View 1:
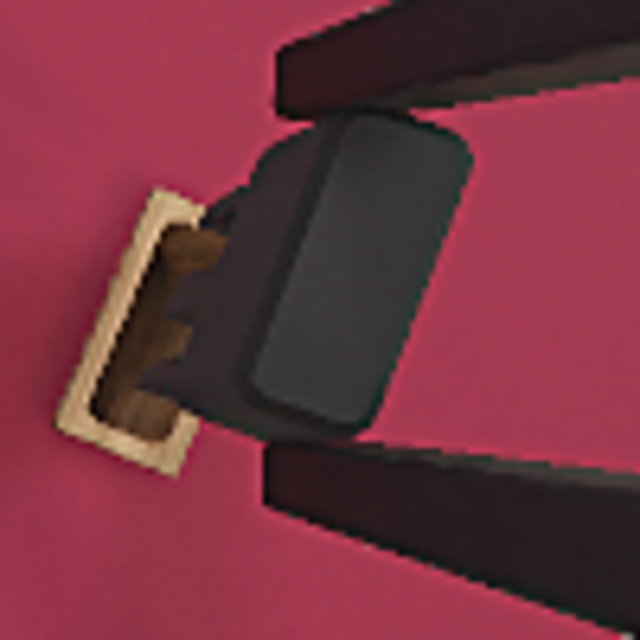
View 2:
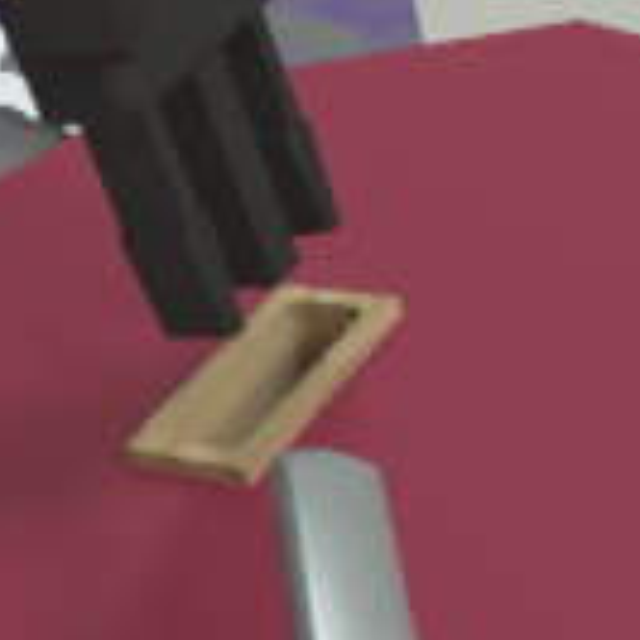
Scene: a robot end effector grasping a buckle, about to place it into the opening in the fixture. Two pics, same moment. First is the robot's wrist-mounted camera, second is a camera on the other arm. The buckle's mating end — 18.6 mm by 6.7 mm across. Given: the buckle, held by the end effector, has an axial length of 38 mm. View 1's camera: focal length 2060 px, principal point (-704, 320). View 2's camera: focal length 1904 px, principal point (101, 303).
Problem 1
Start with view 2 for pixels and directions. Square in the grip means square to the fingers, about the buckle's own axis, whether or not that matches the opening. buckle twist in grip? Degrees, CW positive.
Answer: +19°
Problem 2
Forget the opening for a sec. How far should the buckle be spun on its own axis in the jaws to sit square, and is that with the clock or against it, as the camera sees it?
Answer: 19 degrees against the clock
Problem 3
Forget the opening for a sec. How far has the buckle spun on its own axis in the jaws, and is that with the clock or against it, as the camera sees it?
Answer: 19 degrees with the clock
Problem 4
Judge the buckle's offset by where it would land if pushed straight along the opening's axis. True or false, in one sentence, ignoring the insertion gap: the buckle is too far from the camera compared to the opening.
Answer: True, it is too far from the camera.
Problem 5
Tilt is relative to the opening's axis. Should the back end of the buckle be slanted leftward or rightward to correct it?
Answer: It should be slanted rightward.
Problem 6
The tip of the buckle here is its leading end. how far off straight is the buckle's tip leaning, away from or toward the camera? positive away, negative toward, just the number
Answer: -4°
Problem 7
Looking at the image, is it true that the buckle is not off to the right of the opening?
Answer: No
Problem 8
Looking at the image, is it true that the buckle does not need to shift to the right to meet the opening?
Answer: Yes
